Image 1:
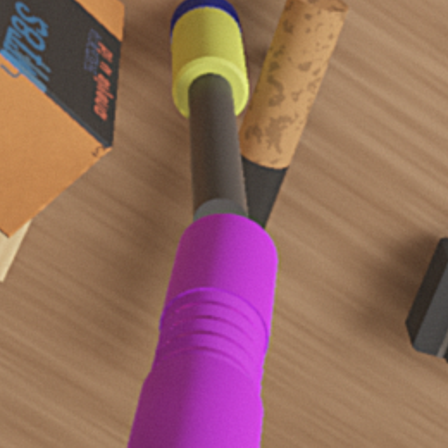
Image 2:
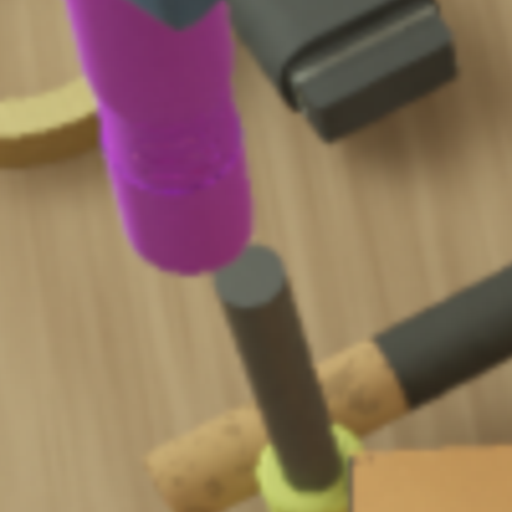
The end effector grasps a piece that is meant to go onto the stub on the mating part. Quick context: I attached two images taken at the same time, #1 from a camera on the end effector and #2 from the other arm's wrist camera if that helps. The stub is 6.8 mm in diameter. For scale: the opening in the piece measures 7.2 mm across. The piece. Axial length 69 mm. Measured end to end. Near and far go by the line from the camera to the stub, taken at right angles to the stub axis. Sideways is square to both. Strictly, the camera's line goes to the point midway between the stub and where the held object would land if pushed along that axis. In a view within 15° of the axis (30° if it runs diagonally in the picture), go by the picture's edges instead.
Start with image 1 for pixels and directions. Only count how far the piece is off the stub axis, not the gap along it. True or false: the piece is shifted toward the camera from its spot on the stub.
True

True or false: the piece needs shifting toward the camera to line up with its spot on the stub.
False

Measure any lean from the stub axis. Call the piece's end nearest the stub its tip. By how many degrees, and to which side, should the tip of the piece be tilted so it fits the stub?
8° to the left
